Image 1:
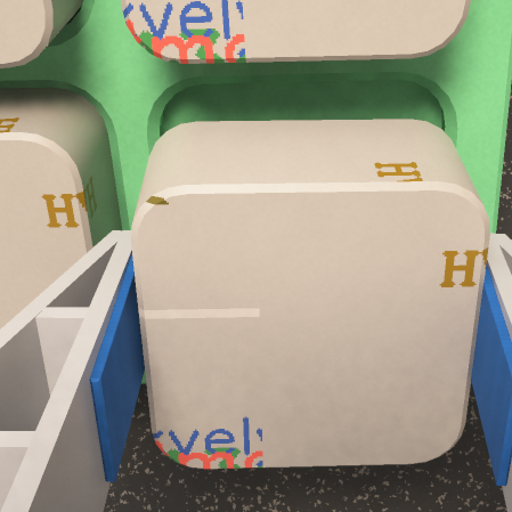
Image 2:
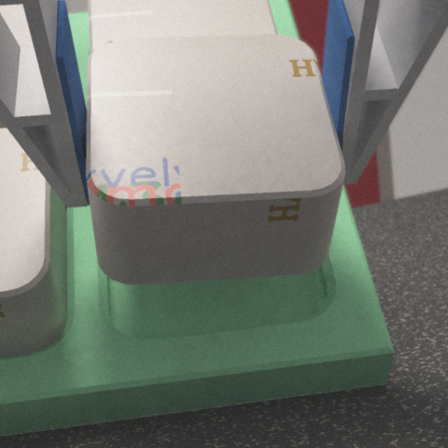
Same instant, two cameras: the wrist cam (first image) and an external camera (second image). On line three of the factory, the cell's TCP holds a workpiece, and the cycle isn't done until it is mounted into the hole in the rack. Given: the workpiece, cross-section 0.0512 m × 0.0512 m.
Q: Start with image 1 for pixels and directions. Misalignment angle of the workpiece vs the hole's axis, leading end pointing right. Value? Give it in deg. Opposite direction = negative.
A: -3
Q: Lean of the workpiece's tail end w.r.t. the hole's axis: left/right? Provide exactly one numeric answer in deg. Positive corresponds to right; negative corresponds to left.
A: +3
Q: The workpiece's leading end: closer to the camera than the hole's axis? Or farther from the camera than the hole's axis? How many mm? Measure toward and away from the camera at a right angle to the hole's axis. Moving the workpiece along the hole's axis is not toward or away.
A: 0 mm
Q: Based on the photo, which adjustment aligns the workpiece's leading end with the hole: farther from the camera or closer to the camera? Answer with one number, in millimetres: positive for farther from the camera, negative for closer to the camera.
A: 0
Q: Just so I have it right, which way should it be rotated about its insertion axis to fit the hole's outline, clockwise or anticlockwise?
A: Anticlockwise
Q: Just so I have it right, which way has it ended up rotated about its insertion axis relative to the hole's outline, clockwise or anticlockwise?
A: Clockwise
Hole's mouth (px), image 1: (303, 220)
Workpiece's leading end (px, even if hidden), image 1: (303, 259)
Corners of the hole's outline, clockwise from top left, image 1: (152, 88), (449, 81), (433, 333), (181, 336)
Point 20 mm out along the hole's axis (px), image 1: (302, 271)
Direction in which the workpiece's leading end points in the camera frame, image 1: [-0.04, -0.55, 0.83]
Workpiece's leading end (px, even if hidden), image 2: (208, 194)
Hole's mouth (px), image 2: (210, 237)
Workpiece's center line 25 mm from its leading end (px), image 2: (210, 114)
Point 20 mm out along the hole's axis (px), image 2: (207, 182)
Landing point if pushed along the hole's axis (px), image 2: (210, 237)
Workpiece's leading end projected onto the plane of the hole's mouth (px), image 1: (303, 220)
